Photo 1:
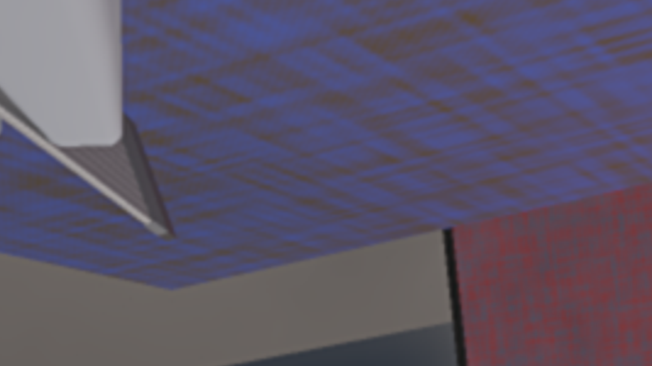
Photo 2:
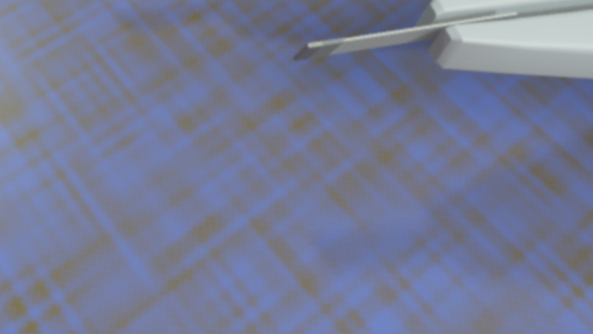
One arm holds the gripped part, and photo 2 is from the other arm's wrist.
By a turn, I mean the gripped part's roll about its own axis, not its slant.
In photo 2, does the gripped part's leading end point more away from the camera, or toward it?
Toward

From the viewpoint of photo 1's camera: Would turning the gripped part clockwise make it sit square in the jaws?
Yes

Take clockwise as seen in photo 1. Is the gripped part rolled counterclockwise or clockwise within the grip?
Counterclockwise
